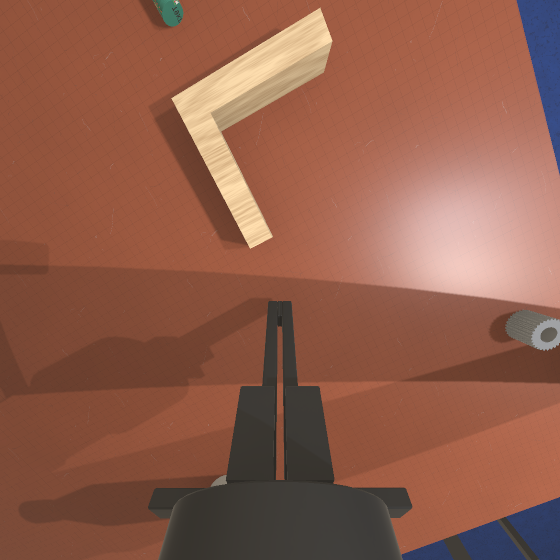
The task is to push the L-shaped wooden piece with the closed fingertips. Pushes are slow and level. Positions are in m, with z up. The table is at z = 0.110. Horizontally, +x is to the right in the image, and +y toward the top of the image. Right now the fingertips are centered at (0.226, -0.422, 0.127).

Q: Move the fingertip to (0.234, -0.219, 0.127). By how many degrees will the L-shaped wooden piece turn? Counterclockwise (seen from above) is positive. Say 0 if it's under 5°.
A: 50

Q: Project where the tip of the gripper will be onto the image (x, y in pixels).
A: (291, 27)

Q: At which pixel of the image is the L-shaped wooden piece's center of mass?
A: (244, 134)

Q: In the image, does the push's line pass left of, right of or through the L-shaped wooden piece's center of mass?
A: Right of it
